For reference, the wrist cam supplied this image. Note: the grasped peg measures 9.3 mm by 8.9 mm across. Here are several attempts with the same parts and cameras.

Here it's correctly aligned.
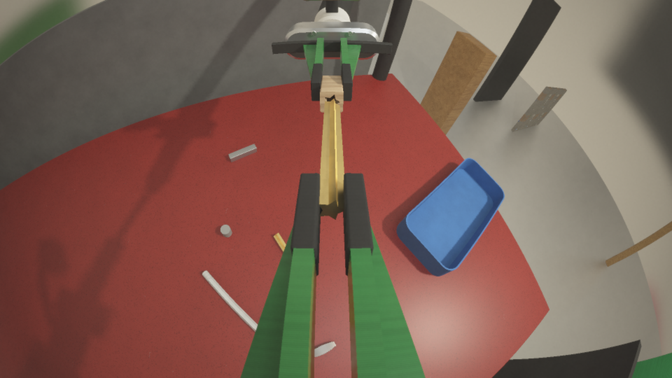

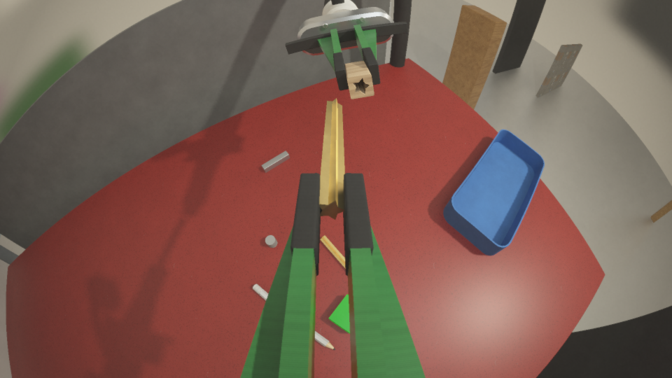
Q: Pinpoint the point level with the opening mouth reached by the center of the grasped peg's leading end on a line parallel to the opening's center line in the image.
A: (333, 104)

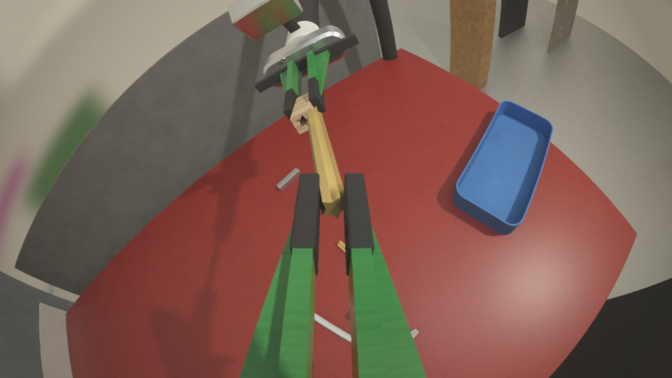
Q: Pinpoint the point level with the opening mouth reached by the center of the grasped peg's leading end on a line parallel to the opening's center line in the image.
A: (314, 105)

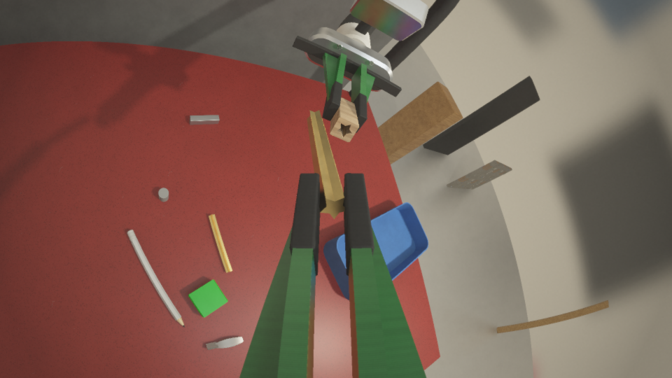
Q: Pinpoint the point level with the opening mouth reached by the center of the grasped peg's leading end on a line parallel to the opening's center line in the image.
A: (314, 115)

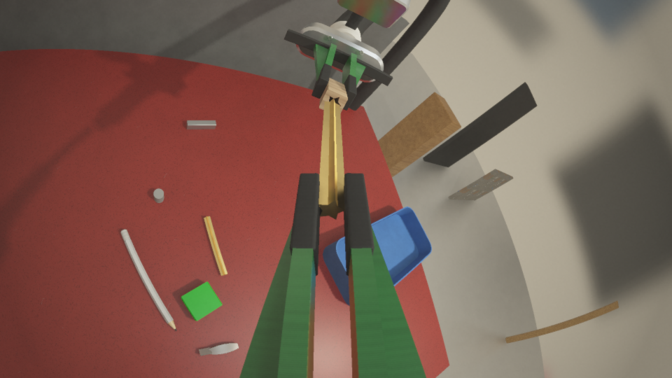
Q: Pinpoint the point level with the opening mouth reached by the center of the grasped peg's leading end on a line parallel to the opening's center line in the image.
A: (331, 101)

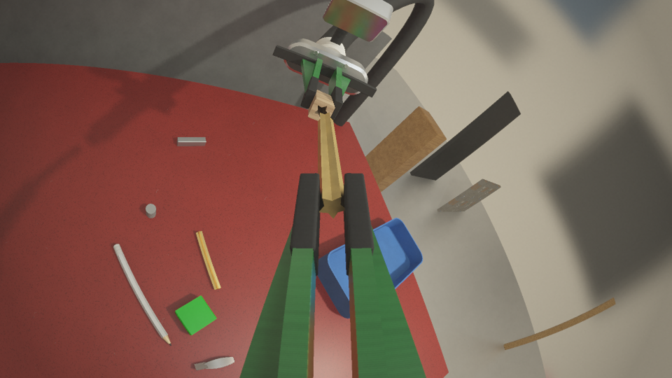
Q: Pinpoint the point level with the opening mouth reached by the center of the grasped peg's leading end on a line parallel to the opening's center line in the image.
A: (324, 111)
